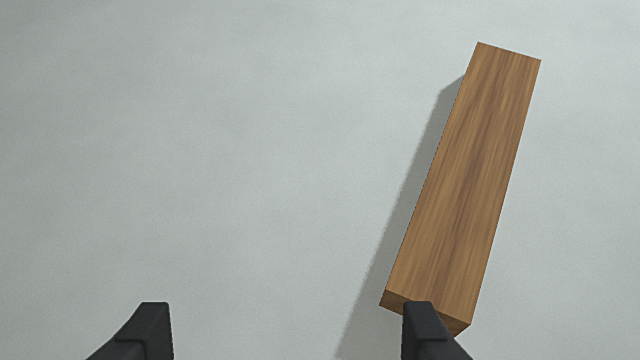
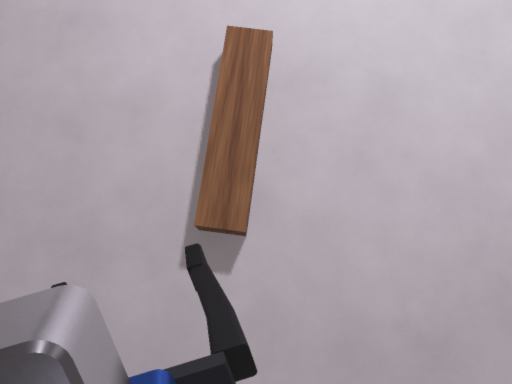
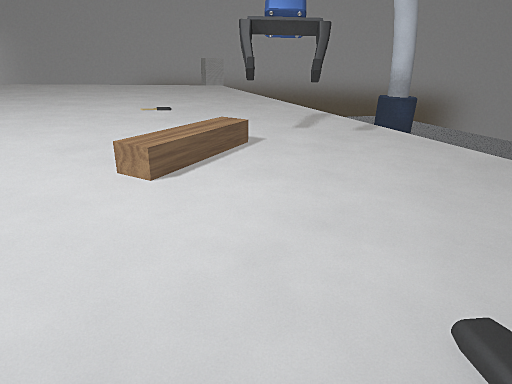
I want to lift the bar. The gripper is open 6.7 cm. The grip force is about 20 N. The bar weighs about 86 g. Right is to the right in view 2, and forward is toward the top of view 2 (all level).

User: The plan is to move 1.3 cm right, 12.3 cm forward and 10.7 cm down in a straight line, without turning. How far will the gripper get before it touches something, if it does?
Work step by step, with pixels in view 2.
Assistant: Path of the gripper's tip: (131, 276) to (190, 135)
Height above the table: 7.3 cm to -3.4 cm
After 6.3 cm, a finger hits the bar at (221, 202).
Answer: About 6.3 cm
